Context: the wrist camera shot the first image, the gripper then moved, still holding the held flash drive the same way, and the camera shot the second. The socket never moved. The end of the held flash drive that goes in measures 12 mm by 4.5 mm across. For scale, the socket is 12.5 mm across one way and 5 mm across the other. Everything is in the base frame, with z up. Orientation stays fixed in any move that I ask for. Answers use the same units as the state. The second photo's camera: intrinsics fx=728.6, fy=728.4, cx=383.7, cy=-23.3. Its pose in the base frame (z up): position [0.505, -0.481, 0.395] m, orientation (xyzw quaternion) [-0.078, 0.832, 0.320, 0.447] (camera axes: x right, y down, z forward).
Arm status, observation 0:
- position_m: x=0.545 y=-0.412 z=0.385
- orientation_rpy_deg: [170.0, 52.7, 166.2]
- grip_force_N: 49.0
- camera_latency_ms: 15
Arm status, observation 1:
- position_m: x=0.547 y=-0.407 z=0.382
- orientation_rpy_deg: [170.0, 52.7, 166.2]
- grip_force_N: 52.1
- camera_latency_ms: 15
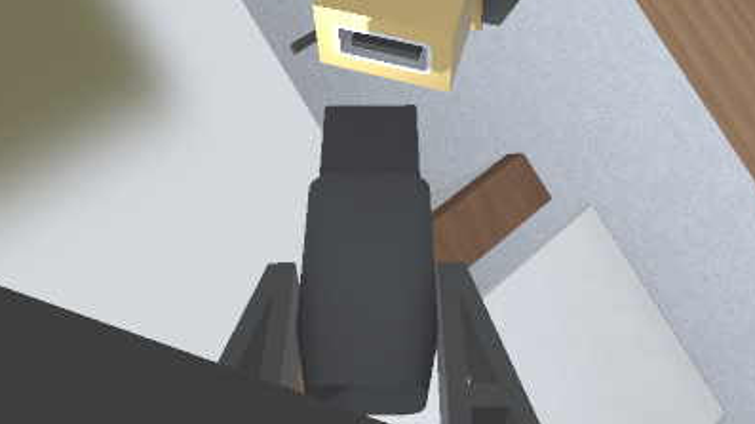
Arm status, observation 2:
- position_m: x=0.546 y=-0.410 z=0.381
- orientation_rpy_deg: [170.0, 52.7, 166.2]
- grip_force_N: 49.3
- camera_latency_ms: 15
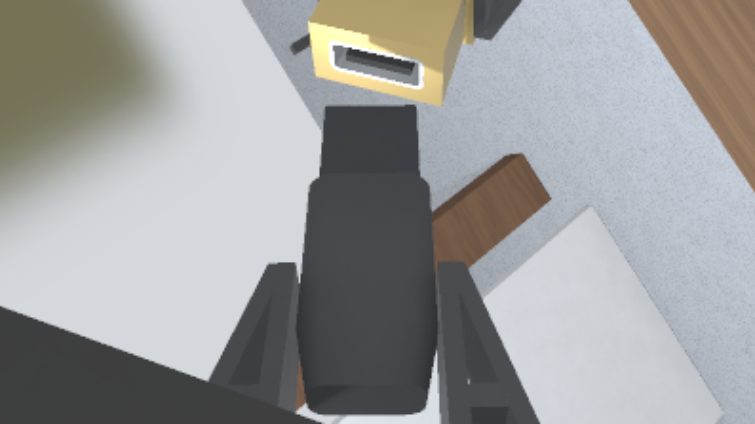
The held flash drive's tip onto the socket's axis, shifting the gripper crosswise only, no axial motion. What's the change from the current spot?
x=0.001 y=-0.001 z=0.001
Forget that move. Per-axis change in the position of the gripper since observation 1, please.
x=-0.001 y=-0.003 z=-0.001
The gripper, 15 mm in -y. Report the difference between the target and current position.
x=0.000 y=-0.015 z=0.000
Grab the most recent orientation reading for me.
[170.0, 52.7, 166.2]
